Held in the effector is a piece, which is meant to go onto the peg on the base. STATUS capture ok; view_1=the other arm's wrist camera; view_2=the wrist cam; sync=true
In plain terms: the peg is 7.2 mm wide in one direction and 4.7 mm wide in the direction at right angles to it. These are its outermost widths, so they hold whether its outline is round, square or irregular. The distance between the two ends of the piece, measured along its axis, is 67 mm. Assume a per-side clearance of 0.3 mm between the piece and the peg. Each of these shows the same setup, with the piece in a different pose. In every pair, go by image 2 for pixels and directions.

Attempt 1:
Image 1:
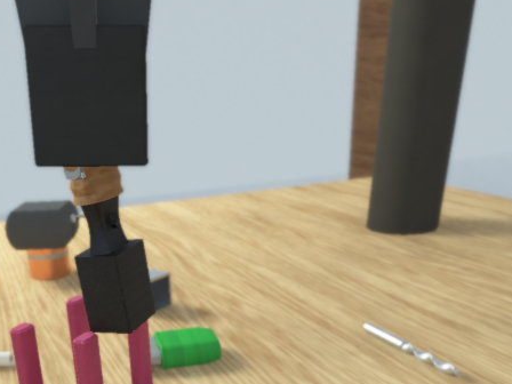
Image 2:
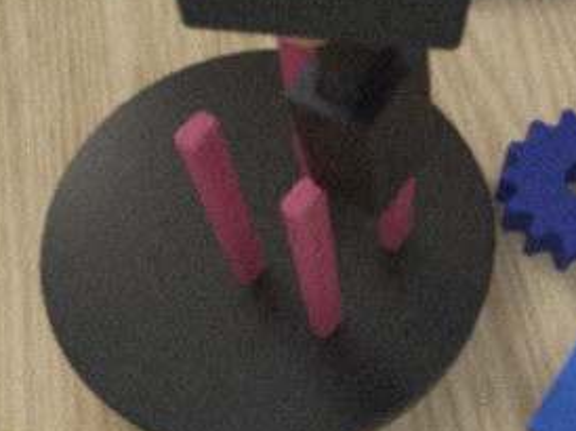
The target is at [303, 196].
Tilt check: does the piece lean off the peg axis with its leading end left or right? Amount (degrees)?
5.3° right
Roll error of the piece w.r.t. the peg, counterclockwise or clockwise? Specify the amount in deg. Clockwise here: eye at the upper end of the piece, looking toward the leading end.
3.2° counterclockwise
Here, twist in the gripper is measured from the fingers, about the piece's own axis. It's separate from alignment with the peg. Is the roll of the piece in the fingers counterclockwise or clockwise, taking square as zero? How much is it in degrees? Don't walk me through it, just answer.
27.3° clockwise
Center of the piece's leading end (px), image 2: [373, 164]
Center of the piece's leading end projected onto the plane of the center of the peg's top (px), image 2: [373, 167]
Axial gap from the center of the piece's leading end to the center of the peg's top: 1 mm

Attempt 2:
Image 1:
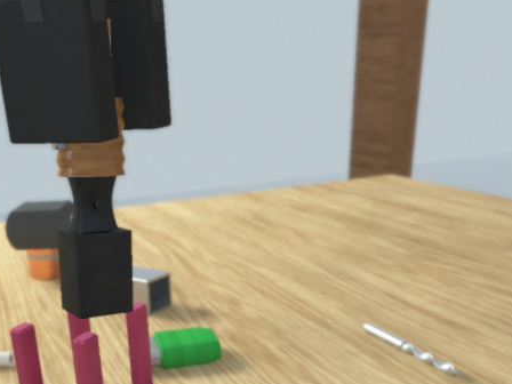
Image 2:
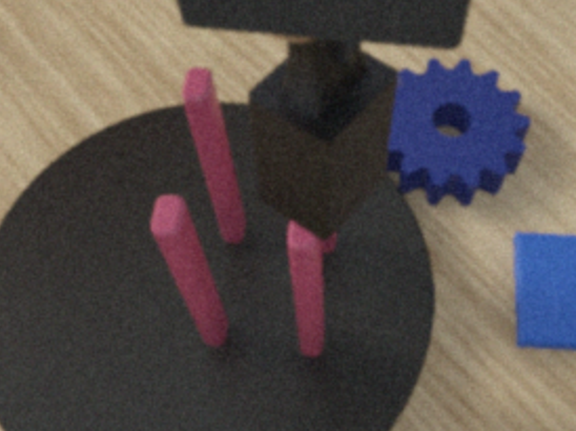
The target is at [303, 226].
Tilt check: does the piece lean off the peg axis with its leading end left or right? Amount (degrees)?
1.5° left
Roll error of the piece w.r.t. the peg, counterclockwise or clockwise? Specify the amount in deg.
30.8° clockwise
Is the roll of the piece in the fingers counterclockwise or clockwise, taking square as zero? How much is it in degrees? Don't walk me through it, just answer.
30.8° clockwise
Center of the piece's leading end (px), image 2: [322, 188]
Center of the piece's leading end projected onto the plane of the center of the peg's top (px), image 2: [323, 211]
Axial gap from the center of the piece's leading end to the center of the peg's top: 6 mm

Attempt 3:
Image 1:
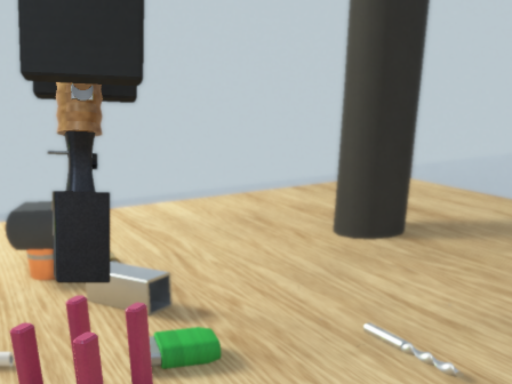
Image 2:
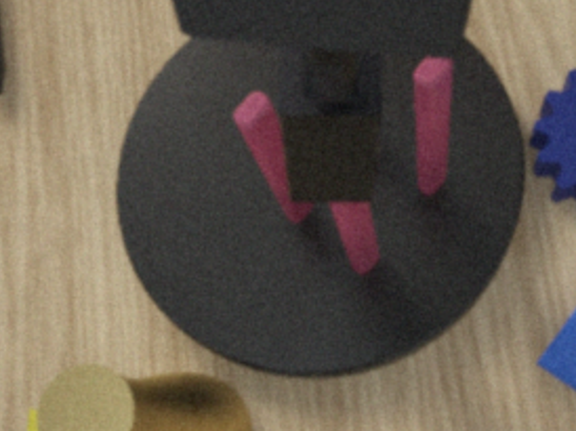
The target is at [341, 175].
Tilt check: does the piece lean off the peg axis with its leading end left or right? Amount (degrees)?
9.0° left
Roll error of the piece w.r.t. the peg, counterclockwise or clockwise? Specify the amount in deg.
40.6° counterclockwise
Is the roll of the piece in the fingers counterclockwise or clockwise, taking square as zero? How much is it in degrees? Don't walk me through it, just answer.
6.3° counterclockwise
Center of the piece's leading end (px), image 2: [332, 159]
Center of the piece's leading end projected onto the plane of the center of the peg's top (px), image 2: [344, 201]
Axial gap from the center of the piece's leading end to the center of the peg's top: 17 mm

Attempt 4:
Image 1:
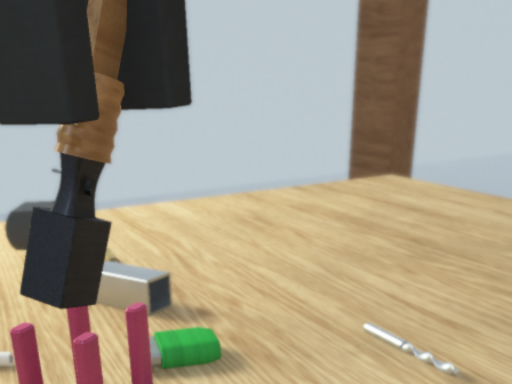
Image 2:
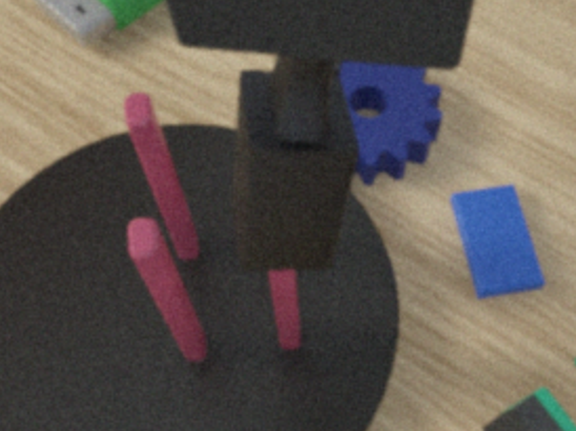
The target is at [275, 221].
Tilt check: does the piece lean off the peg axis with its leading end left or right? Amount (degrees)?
10.5° left
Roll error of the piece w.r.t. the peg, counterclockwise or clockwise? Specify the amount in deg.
0.5° counterclockwise
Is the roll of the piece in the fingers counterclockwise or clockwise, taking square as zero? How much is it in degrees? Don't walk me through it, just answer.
13.2° counterclockwise
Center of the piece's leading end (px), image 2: [280, 231]
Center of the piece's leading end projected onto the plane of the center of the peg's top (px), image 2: [285, 272]
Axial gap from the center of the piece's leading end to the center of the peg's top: 13 mm

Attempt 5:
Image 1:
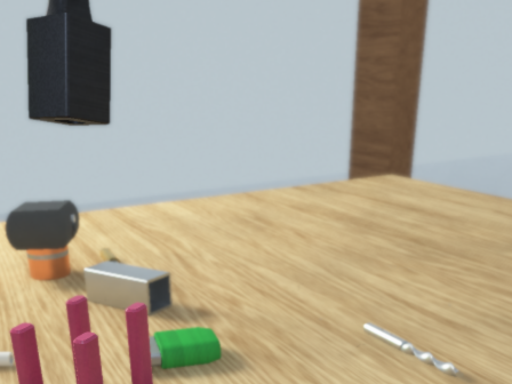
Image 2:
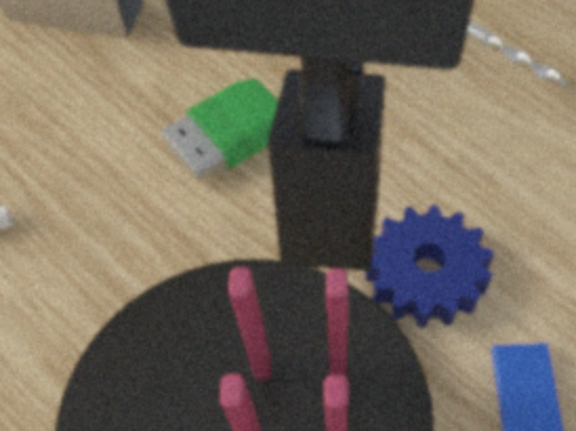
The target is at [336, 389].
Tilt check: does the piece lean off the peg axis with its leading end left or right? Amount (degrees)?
0.5° left
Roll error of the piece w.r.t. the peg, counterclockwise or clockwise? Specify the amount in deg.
5.8° clockwise
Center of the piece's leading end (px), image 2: [330, 230]
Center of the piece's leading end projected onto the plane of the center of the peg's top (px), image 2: [334, 368]
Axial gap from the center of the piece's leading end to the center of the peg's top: 52 mm
